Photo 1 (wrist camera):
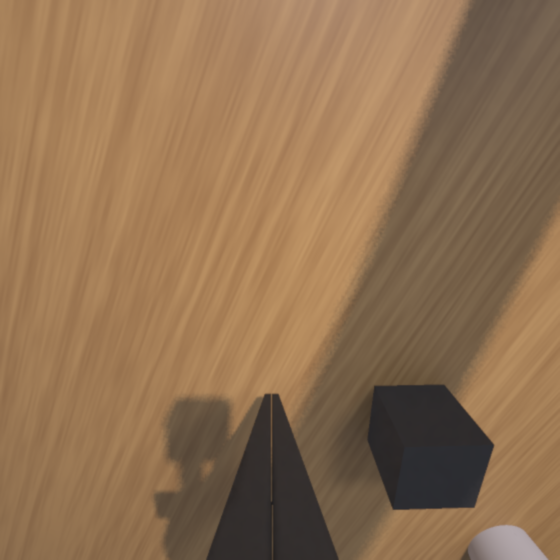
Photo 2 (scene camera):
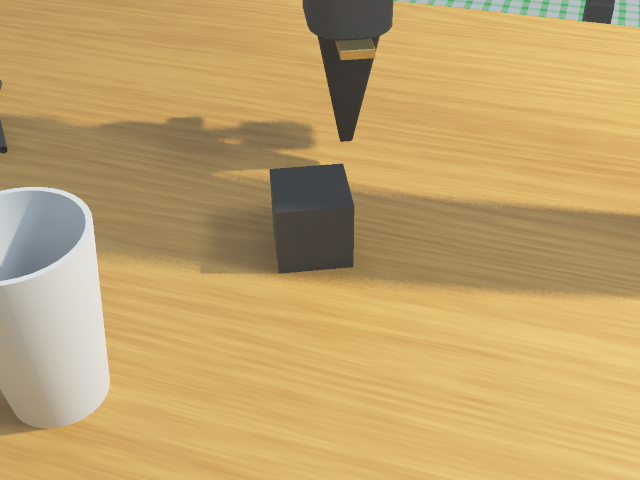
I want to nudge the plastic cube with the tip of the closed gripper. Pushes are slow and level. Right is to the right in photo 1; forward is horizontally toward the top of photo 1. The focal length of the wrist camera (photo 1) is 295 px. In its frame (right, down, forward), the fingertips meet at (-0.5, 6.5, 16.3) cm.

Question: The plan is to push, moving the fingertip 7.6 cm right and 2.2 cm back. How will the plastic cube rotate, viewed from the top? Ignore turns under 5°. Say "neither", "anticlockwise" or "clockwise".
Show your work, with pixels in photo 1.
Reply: The push goes from (271, 398) to (401, 426).
In photo 1, it goes mostly right.
The center of mass is at (420, 442).
The push's line passes above the center of mass.
Pushing right, above the center of mass, turns it clockwise.
Answer: clockwise

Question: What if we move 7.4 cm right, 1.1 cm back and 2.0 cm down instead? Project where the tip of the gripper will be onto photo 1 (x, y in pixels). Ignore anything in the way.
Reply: (387, 387)

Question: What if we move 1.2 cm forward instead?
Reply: (271, 380)

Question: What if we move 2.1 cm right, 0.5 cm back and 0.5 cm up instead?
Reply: (310, 412)
